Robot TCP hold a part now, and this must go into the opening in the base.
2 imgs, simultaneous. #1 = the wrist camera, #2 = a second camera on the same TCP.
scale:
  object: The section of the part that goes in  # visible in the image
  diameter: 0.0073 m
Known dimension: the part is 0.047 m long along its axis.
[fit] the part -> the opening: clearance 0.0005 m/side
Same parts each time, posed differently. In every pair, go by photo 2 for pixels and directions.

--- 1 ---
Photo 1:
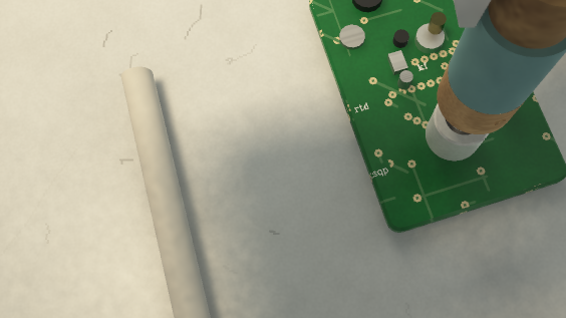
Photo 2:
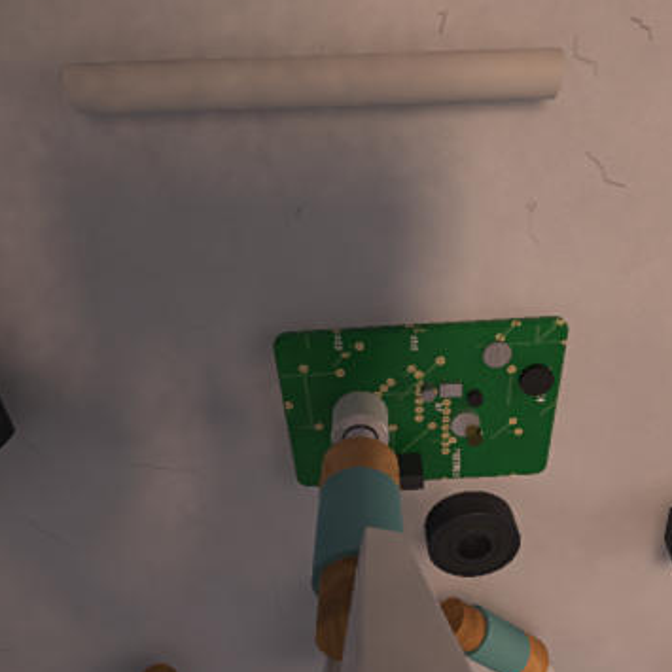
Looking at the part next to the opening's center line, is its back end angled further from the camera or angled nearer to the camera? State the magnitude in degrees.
0°
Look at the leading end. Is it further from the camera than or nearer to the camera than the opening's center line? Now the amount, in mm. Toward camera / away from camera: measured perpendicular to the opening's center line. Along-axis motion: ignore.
0.0 mm
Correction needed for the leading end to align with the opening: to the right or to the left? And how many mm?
0.0 mm
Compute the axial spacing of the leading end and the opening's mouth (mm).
0.3 mm

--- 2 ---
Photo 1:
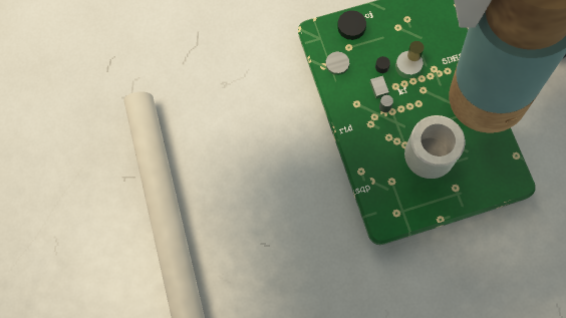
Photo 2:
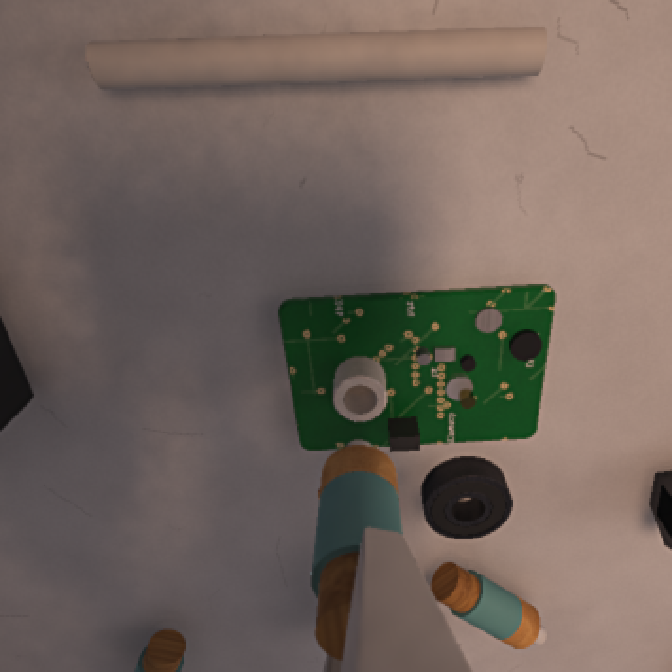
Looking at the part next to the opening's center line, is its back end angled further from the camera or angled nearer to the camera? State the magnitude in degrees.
Nearer, 6°
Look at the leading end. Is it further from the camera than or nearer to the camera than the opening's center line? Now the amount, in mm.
Further, 6.9 mm
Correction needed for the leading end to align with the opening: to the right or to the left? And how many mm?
Right, 0.2 mm
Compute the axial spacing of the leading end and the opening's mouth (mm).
11.4 mm

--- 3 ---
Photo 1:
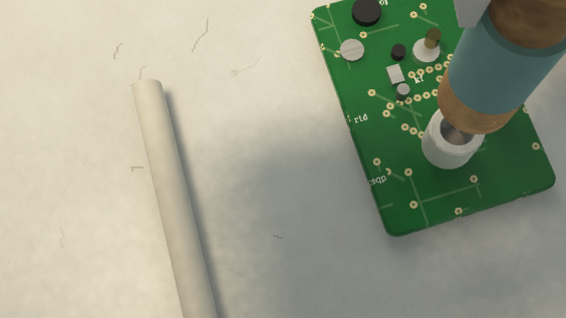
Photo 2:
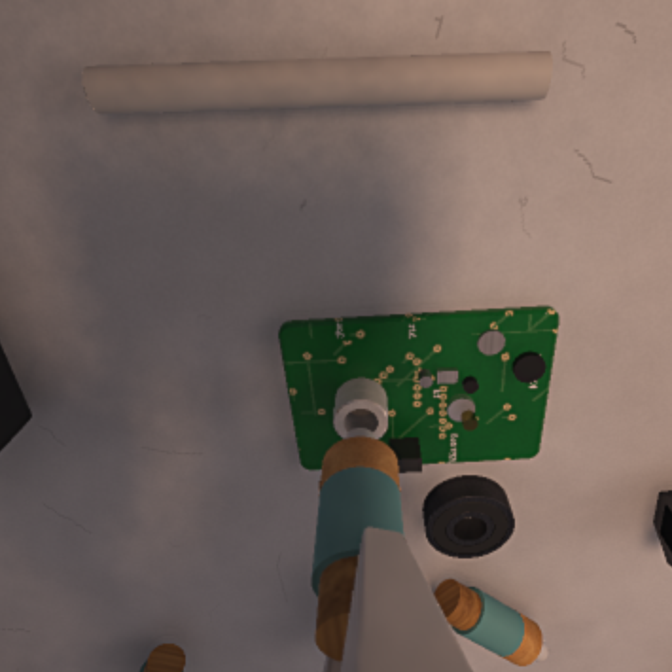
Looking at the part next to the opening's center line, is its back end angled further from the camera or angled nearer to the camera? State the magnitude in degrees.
0°
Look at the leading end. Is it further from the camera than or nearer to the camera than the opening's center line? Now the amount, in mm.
Nearer, 0.5 mm
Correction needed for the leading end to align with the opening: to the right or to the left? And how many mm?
Right, 0.1 mm
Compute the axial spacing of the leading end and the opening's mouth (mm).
7.2 mm

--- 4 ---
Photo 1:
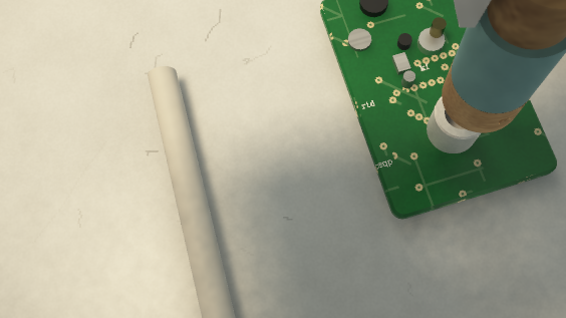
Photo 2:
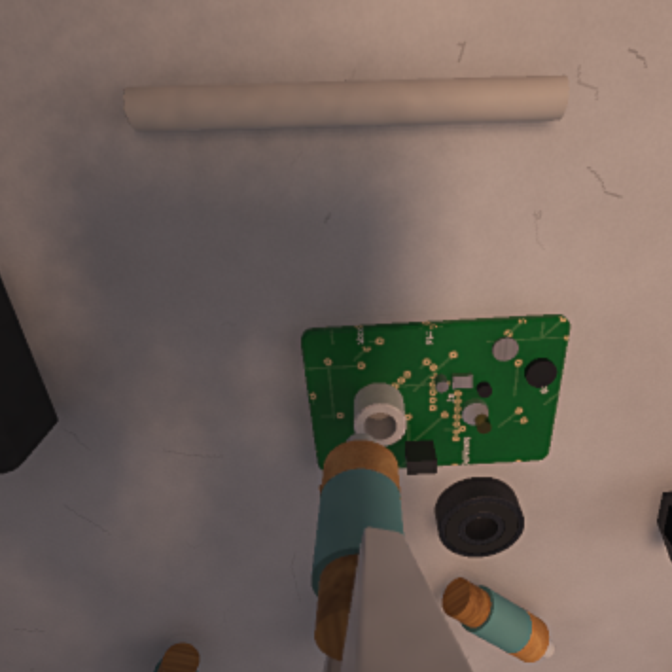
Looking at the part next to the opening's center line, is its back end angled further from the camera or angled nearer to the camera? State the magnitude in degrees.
Nearer, 3°
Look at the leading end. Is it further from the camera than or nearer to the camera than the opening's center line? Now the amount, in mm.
Nearer, 2.5 mm
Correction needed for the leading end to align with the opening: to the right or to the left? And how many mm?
Right, 4.6 mm
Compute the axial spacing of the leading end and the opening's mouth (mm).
10.4 mm
